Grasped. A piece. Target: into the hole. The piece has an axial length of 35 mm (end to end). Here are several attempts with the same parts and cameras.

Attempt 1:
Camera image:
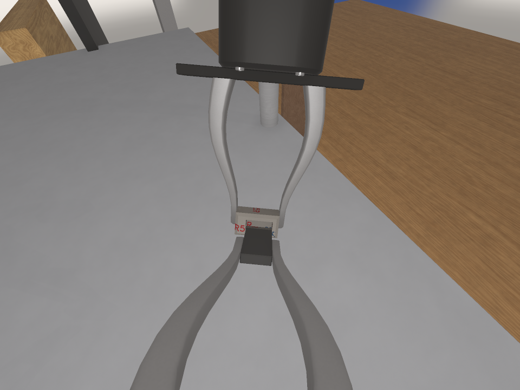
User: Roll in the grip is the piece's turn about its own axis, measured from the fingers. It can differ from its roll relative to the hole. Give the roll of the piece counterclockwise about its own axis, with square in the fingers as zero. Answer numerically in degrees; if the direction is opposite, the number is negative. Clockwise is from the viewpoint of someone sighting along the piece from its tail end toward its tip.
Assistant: 0
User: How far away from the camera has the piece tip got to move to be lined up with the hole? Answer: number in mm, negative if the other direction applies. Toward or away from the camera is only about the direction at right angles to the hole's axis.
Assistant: 0
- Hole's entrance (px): [258, 226]

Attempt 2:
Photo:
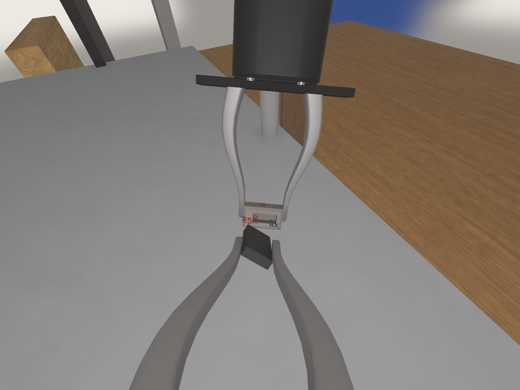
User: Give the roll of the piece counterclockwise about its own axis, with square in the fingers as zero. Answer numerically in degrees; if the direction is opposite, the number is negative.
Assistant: -28
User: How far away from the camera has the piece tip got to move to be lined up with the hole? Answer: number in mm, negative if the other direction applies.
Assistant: -1
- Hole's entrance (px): [264, 218]

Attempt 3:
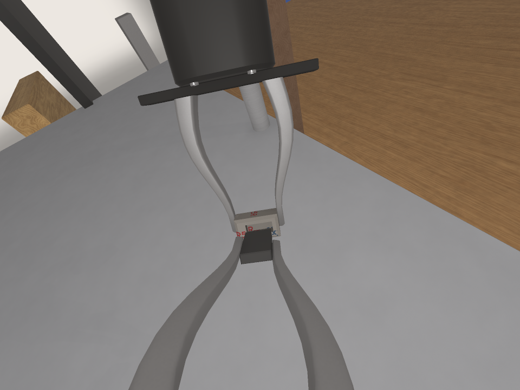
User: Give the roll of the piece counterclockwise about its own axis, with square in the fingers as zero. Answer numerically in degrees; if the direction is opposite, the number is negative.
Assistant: +14
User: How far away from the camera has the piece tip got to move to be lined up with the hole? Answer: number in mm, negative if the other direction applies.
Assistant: 0
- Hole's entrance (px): [259, 228]
